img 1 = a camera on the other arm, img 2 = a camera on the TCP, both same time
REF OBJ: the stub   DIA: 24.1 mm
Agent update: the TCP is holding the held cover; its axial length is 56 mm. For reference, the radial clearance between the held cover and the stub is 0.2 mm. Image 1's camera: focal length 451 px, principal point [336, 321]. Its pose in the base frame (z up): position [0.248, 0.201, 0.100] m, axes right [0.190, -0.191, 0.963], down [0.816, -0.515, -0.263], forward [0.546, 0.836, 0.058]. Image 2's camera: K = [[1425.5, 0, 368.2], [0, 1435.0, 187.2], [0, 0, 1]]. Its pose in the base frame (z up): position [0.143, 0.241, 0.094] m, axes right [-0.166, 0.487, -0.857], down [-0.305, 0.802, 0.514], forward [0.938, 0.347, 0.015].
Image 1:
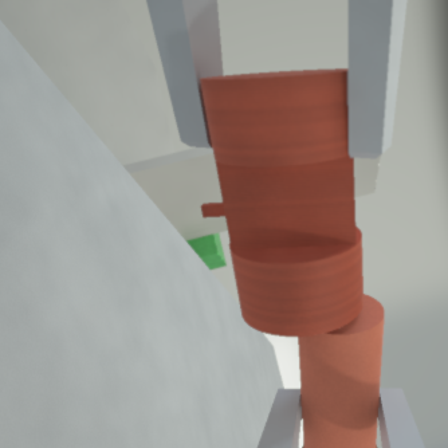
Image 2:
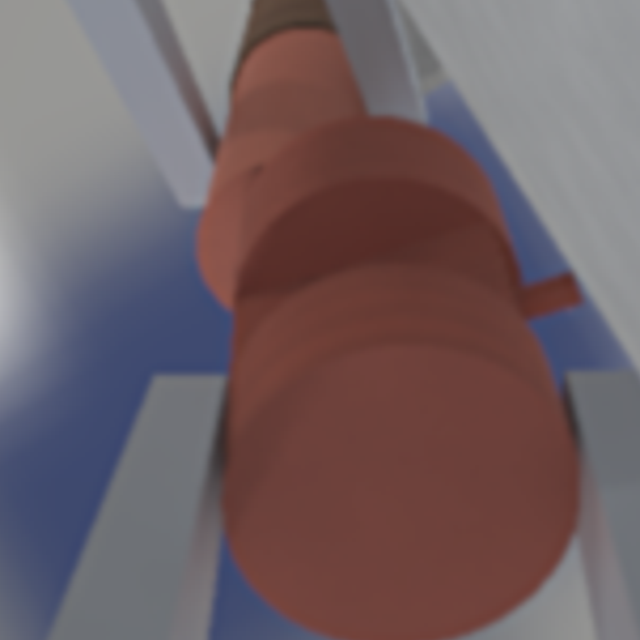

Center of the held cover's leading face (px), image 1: [302, 304]
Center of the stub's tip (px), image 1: [340, 310]
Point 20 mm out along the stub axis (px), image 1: [340, 241]
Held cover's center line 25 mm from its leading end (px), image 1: [293, 215]
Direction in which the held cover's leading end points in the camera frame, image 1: [0.05, 0.86, 0.51]
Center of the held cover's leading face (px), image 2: [371, 238]
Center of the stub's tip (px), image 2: [290, 248]
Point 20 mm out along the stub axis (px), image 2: [281, 325]
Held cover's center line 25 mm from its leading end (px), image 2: [382, 336]
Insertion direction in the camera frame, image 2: [0.00, -0.40, 0.92]
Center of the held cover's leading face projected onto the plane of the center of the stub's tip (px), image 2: [371, 235]
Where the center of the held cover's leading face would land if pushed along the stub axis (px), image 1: [302, 308]
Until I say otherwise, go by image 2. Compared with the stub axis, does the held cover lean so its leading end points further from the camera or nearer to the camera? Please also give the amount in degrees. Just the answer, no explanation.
Further, 0.3°
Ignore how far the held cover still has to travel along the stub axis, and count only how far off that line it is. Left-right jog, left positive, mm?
10.1 mm
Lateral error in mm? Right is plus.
10.1 mm
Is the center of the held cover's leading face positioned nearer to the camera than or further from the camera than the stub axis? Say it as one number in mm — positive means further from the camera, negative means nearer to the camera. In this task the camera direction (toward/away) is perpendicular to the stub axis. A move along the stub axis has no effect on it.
-2.6
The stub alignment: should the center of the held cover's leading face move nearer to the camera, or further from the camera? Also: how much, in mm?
Further, 2.6 mm
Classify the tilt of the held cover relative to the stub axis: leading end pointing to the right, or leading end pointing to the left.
Left
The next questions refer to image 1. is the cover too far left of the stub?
yes
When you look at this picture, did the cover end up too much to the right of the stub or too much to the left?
left
